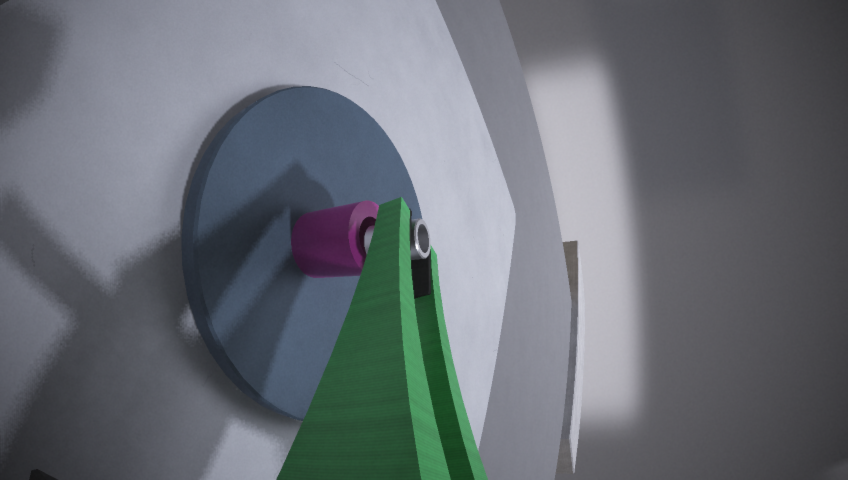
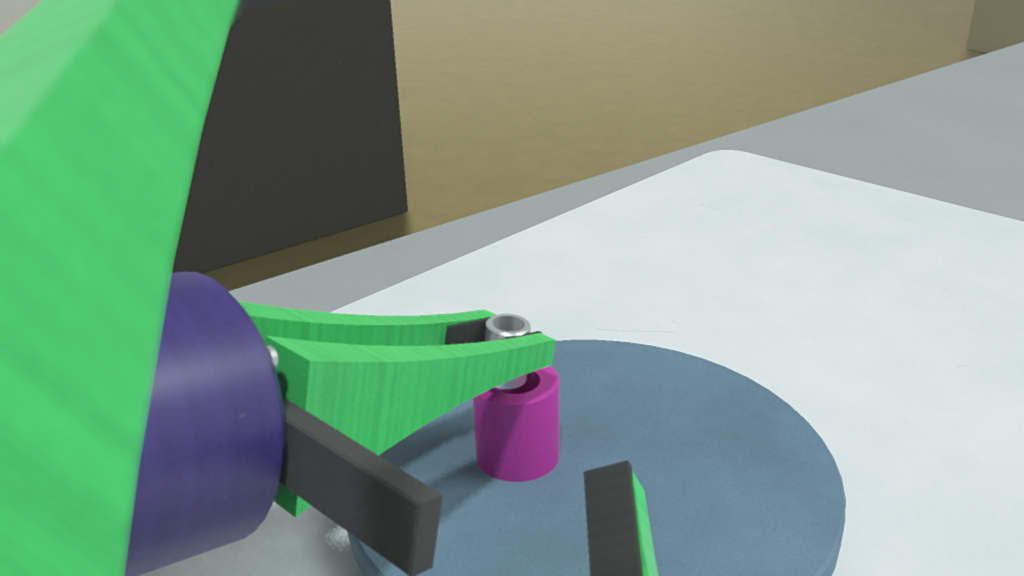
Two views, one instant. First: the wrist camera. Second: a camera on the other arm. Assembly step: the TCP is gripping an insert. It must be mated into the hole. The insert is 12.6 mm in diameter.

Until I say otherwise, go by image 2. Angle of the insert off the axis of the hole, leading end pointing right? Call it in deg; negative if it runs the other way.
-6
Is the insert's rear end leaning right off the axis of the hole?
yes
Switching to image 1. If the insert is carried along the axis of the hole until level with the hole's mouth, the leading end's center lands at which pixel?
(367, 245)
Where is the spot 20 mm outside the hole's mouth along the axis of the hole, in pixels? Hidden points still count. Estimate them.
(423, 230)
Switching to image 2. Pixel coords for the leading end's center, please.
(504, 377)
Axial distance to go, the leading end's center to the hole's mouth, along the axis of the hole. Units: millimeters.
2.8 mm
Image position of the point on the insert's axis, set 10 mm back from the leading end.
(506, 347)
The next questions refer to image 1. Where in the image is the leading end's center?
(374, 244)
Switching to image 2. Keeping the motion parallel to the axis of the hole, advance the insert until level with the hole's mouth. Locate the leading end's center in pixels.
(504, 385)
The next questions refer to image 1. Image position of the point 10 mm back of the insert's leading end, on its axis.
(401, 241)
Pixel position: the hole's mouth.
(372, 237)
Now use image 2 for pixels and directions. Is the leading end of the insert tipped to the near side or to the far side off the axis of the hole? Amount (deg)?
1° to the near side
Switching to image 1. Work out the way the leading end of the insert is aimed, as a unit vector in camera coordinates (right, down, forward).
[-0.92, 0.12, 0.37]
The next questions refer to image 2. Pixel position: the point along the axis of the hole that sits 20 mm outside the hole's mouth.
(513, 320)
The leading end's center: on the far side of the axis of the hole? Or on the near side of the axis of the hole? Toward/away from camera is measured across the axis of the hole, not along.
near side
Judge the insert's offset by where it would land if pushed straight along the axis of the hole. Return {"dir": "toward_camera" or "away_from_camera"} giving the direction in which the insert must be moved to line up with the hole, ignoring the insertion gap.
{"dir": "away_from_camera"}
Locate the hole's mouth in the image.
(515, 380)
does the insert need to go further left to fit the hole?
no
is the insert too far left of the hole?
yes
